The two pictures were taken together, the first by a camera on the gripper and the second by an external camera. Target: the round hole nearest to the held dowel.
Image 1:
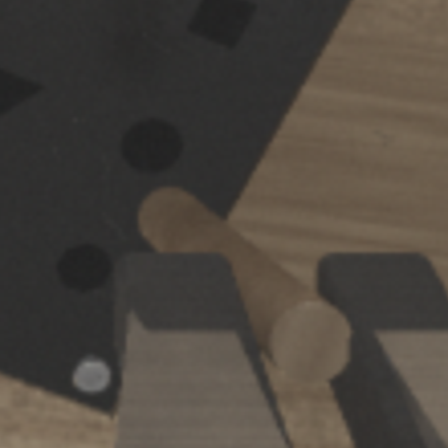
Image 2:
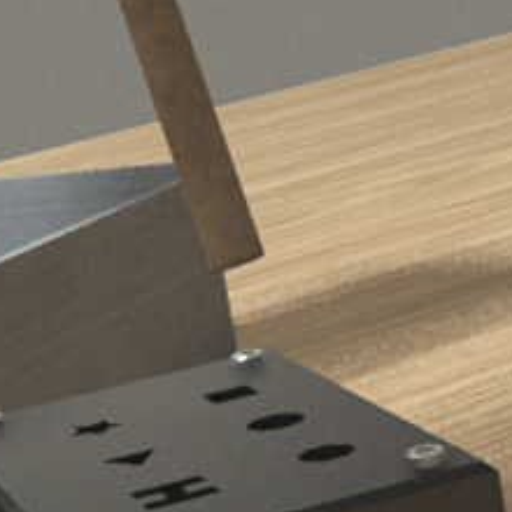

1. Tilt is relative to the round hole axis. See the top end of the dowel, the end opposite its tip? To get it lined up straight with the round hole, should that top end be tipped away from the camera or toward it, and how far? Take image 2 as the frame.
Toward the camera, 18.5 degrees.

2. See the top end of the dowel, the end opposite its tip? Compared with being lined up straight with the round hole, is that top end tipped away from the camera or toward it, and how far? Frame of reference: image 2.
Away from the camera, 18.5 degrees.

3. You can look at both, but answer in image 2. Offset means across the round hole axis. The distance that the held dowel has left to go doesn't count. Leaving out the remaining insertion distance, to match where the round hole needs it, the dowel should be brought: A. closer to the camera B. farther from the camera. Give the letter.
A

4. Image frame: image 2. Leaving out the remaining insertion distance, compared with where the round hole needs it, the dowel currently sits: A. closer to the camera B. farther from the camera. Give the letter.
B

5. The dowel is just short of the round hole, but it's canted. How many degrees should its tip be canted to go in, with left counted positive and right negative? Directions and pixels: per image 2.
+9.1°
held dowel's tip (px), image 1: (169, 218)
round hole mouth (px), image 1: (151, 146)
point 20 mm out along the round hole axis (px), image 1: (171, 238)
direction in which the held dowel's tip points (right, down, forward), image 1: [-0.04, -0.05, 1.00]
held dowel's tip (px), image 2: (238, 263)
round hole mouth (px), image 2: (275, 421)
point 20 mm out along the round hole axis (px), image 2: (245, 251)
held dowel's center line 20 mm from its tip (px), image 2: (181, 99)
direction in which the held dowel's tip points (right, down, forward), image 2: [0.33, 0.93, -0.17]
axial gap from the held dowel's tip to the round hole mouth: 18.6 mm
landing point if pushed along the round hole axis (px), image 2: (265, 421)
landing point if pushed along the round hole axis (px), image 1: (151, 133)

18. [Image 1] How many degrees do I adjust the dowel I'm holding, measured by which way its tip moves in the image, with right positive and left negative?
8.9°

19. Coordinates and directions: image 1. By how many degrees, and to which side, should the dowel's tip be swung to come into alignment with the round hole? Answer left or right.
8.9 degrees, right
